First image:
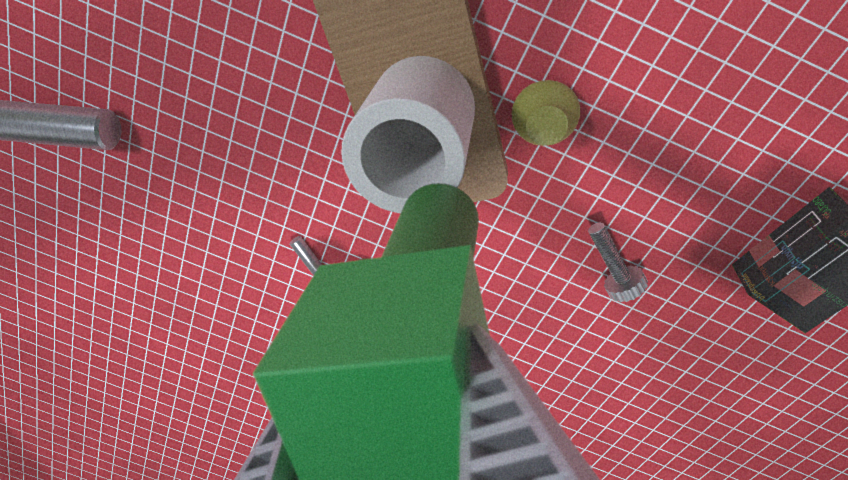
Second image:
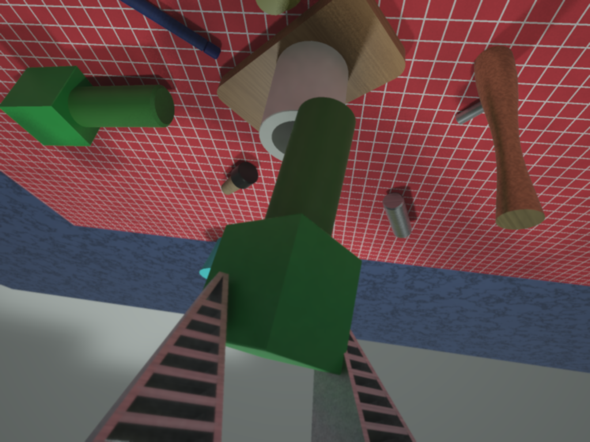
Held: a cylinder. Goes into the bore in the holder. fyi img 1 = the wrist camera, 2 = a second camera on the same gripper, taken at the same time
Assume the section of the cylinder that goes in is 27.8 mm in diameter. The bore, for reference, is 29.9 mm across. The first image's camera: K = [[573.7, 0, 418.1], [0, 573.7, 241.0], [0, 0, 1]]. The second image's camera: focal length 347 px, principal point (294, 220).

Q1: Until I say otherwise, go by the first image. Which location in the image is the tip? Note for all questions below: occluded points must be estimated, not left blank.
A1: (440, 217)
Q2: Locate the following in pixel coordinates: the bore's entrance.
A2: (402, 160)
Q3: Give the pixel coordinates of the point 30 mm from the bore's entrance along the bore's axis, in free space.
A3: (385, 201)
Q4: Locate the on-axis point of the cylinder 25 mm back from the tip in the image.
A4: (431, 249)
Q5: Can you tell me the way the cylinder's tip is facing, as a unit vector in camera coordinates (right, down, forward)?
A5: [0.15, -0.45, 0.88]
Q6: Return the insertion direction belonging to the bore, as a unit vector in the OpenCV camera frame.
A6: [0.15, -0.54, 0.83]
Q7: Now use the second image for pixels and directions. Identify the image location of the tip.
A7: (327, 116)
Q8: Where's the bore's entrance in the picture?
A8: (299, 141)
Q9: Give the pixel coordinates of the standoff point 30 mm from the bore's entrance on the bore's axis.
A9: (290, 188)
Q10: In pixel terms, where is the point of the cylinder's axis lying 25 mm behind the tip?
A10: (315, 159)
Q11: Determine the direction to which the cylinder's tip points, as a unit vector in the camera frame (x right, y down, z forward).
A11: [0.24, -0.88, 0.41]
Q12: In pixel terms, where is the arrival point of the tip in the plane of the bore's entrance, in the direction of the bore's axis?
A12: (327, 114)
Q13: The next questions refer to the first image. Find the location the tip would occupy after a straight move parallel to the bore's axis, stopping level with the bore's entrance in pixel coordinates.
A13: (441, 215)
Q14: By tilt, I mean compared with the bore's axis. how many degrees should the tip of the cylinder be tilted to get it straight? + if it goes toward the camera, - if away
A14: +6°
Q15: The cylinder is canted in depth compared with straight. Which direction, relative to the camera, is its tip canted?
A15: Away from the camera
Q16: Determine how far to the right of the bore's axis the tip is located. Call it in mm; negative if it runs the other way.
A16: 19
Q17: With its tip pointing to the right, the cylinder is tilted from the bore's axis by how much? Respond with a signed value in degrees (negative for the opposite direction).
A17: 2
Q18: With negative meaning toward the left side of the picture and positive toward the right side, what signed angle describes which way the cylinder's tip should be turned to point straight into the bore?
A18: -2°
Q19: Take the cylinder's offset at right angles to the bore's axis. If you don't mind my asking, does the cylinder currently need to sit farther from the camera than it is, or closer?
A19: closer
